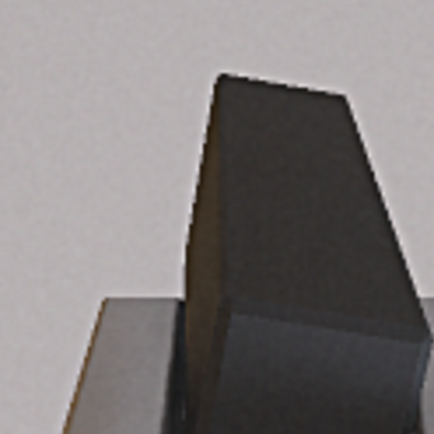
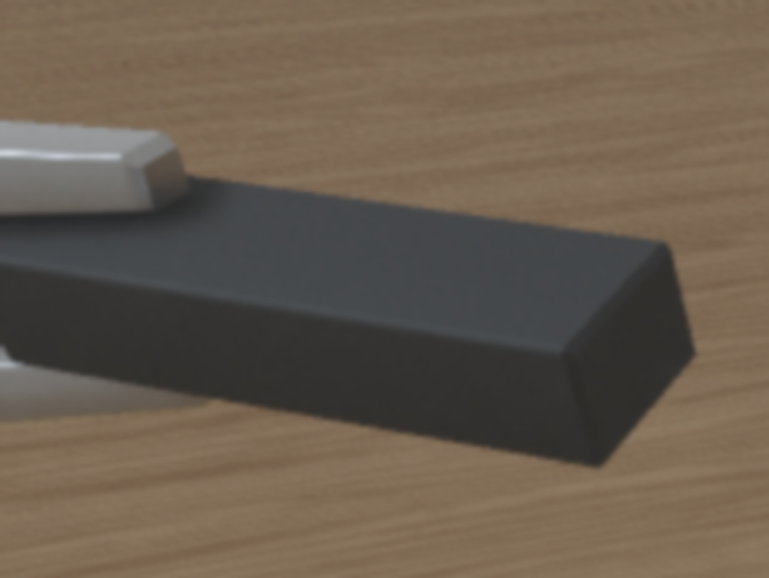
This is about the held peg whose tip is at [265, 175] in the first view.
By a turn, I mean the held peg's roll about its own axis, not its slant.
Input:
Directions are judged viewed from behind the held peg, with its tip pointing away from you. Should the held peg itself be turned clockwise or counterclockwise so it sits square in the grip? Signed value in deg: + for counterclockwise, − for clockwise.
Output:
11
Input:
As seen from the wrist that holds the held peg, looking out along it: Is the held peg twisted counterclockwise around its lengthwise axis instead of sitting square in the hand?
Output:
No
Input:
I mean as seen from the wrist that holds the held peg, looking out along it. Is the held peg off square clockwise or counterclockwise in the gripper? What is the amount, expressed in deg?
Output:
11 degrees clockwise
